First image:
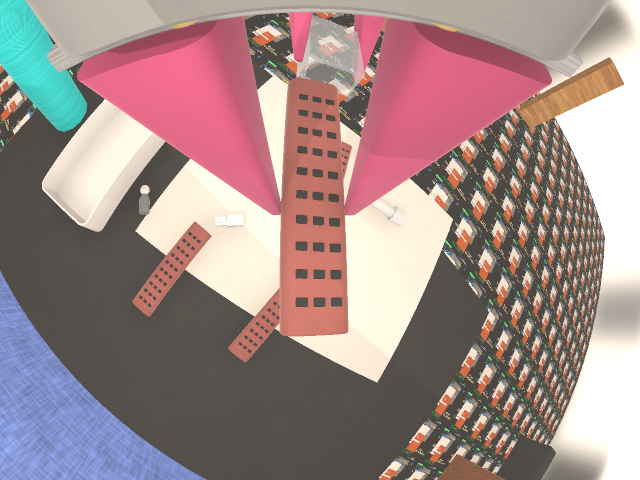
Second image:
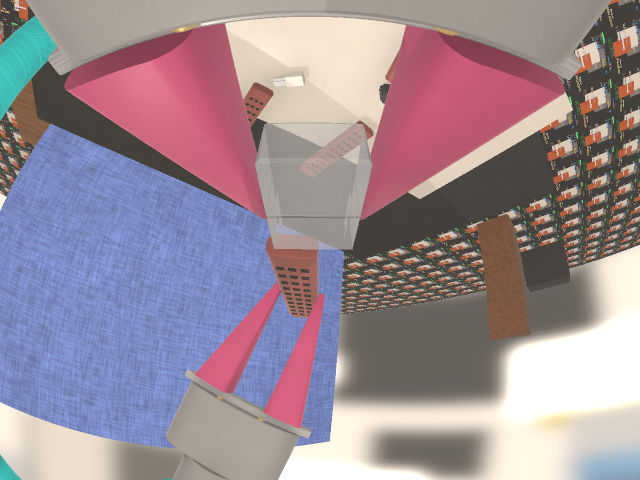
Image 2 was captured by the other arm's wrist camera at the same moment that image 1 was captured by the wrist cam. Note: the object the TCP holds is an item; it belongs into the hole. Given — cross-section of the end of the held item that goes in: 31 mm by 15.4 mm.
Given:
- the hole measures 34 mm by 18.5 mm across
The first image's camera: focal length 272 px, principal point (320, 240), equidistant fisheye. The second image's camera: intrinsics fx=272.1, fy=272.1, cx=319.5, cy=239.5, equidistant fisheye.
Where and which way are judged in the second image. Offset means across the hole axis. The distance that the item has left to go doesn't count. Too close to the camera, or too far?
Too far.

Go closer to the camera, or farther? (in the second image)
Closer.

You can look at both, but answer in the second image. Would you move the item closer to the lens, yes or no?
Yes

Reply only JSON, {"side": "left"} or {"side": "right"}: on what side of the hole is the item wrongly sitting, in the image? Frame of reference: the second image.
{"side": "left"}

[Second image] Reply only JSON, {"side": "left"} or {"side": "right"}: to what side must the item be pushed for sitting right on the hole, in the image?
{"side": "right"}

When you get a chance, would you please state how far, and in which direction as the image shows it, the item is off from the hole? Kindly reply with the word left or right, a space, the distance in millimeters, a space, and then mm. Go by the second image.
left 12 mm
